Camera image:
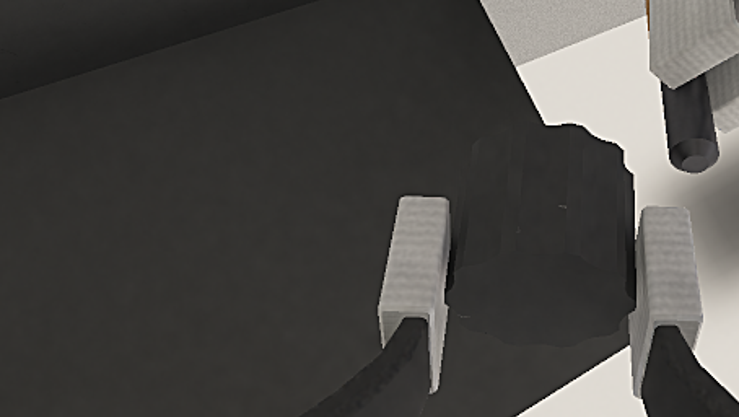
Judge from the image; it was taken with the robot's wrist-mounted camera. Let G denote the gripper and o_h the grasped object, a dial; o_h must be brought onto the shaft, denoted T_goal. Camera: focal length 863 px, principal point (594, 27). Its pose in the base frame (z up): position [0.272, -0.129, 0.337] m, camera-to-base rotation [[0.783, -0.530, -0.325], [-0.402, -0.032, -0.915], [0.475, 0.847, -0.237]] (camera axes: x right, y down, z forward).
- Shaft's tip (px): (695, 164)
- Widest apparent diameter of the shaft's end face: 27 px
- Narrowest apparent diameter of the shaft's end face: 18 px
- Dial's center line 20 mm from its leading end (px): (540, 293)
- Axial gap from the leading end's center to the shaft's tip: 3.8 mm
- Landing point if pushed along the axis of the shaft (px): (548, 157)

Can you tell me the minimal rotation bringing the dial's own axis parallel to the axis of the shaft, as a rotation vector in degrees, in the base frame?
[-2, 3, -3]

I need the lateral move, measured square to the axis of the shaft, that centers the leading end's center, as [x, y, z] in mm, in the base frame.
[17.1, -11.1, 11.9]

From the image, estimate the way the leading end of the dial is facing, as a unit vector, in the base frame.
[0.14, -0.65, -0.75]

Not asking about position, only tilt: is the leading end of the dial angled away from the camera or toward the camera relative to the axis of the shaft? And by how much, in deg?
Toward, 4.2°

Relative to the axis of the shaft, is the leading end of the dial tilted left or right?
Right

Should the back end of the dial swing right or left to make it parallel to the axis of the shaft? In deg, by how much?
Right, 2.3°

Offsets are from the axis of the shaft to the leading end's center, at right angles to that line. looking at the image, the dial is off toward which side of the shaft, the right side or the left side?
the left side

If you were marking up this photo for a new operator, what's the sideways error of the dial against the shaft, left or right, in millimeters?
Left, 23.3 mm

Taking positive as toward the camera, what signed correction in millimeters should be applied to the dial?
-3.6 mm

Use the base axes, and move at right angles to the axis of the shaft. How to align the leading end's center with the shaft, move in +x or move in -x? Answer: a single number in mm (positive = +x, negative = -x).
+17.1
